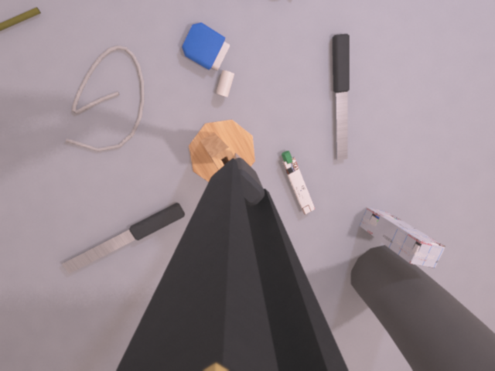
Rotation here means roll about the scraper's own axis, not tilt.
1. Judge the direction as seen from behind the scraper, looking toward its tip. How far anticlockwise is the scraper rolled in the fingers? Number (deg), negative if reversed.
0
